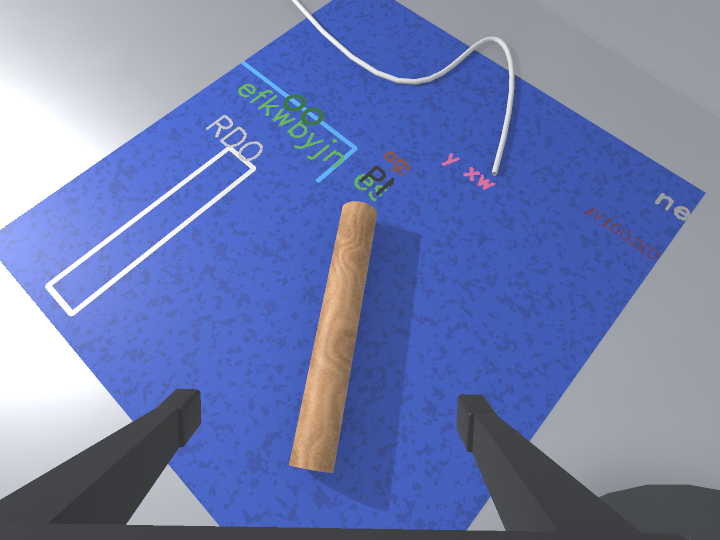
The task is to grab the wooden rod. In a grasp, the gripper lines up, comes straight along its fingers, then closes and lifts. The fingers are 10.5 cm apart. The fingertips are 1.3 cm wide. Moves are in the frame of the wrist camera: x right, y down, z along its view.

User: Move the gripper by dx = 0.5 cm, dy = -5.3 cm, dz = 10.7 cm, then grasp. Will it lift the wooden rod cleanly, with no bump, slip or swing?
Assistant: Yes

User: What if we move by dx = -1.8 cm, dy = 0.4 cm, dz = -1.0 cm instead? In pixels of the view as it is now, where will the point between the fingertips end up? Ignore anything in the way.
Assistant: (281, 428)

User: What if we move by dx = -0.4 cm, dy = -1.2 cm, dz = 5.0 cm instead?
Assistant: (328, 355)

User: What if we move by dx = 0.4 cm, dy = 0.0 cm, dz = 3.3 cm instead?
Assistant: (342, 387)

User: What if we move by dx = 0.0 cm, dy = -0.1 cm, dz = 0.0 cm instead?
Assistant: (329, 406)
